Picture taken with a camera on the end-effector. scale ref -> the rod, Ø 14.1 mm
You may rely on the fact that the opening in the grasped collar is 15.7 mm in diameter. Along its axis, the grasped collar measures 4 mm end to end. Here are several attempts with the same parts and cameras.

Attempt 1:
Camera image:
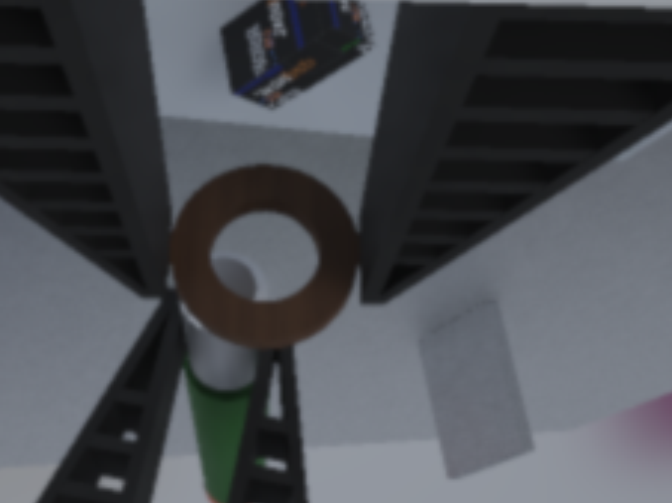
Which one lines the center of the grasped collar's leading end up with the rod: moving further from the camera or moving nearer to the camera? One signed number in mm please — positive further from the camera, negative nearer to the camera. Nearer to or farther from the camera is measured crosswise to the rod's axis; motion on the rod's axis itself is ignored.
+0.7
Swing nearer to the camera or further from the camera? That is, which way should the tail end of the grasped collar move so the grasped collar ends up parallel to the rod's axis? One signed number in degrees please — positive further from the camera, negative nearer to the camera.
+2
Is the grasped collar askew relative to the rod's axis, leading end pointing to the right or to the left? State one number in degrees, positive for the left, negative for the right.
0
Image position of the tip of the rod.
(223, 287)
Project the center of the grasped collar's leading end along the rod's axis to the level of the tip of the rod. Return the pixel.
(263, 291)

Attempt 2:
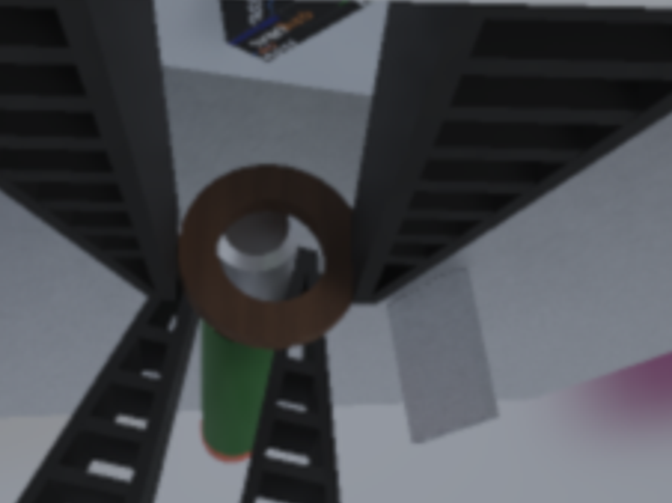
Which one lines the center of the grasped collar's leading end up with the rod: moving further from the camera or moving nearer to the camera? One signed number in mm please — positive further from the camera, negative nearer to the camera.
+7.3
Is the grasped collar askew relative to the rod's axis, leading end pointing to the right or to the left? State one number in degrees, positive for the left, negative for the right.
+4
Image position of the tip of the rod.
(255, 224)
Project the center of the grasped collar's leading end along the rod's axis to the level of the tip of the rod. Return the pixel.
(268, 271)

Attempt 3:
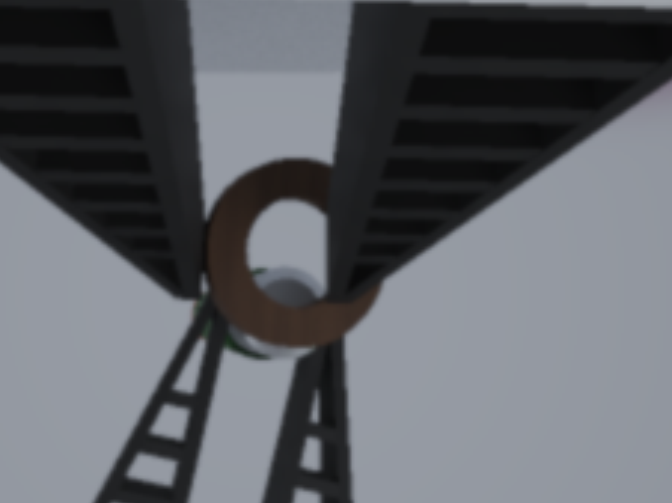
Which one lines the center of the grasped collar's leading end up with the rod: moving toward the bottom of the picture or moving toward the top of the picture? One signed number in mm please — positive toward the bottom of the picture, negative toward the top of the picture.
+8.6
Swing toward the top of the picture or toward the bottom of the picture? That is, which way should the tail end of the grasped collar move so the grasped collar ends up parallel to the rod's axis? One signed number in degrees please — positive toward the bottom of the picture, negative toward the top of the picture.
-1
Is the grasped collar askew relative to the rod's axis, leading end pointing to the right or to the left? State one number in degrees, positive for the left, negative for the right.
+12
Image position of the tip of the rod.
(286, 312)
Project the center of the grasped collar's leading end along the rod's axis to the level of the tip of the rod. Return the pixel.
(285, 256)

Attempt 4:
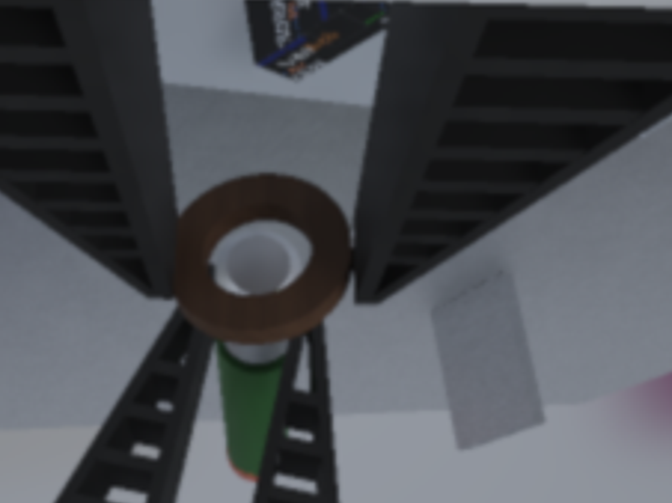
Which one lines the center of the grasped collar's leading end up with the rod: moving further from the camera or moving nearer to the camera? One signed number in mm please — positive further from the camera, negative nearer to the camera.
+6.2
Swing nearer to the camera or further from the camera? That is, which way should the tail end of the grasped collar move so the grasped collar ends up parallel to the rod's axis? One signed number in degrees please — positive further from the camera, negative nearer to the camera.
-12
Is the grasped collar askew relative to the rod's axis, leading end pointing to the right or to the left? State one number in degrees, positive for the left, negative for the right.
-9
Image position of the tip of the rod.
(258, 264)
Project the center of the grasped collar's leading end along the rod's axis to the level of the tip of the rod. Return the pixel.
(260, 300)
